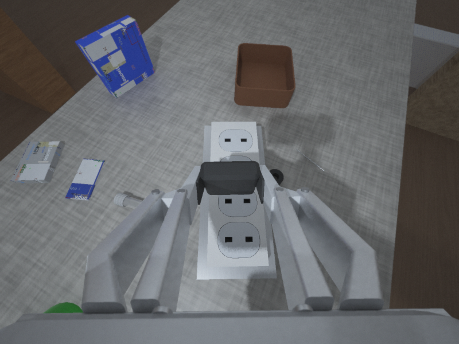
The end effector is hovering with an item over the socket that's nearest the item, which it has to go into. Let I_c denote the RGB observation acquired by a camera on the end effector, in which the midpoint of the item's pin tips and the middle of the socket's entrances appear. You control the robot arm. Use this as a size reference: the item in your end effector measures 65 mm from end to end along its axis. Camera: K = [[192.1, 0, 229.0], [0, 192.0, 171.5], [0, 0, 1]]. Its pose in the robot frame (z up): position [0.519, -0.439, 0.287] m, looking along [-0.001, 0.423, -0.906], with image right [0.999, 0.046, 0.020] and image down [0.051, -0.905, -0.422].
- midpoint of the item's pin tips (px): (230, 193)
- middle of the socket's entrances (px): (237, 201)
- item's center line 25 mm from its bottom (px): (230, 185)
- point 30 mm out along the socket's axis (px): (239, 192)
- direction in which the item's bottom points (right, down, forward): [0.01, 0.37, 0.93]

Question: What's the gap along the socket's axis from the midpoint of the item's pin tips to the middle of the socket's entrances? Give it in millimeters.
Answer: Hard to tell from this far: roughly 21 to 45 mm. A closer look would settle it.
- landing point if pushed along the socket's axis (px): (229, 200)
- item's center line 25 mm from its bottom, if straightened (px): (231, 184)

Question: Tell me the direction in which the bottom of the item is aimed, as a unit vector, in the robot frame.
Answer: [0.03, 0.05, -1.00]

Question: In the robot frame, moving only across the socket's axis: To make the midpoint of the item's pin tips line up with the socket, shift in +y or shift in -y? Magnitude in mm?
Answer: +y, 0.2 mm

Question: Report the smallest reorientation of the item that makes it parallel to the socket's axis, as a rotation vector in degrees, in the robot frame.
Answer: [-3, 2, 0]

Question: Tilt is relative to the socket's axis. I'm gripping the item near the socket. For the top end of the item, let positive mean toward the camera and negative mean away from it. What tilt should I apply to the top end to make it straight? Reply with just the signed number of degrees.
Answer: -3

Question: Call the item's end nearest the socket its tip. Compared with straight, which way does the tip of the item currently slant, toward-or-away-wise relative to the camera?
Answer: Away from the camera

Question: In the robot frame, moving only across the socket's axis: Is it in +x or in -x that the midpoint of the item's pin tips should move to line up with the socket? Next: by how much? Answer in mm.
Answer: +x, 9.1 mm
